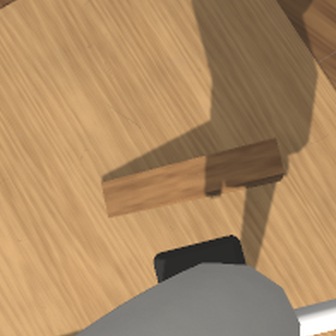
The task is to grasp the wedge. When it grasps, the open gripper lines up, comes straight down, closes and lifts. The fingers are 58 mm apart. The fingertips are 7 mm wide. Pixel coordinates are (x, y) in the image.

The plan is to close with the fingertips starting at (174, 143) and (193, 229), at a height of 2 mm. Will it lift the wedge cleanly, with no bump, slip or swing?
Yes.
